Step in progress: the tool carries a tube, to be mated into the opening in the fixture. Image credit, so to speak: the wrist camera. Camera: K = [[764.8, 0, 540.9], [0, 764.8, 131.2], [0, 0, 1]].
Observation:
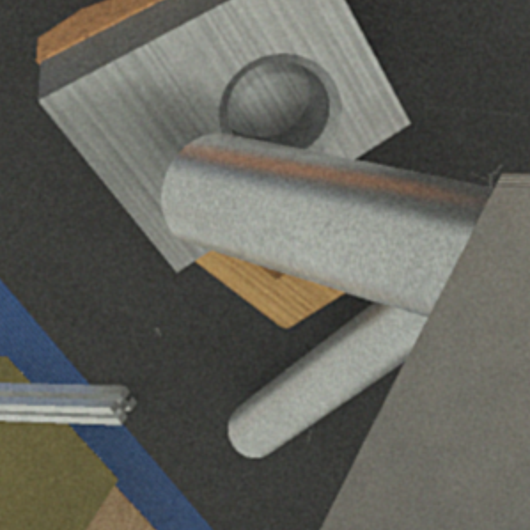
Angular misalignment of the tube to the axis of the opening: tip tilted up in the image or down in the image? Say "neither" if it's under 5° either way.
neither
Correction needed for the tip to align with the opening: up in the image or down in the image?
up
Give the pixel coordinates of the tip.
(213, 189)
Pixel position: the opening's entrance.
(282, 112)
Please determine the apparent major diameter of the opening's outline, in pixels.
104
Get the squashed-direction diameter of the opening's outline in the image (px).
96
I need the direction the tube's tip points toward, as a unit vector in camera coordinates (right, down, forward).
[-0.87, -0.14, 0.47]
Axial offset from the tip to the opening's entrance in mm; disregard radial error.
16.4 mm
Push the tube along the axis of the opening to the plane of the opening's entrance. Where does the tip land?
(198, 162)
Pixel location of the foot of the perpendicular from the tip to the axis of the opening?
(304, 133)
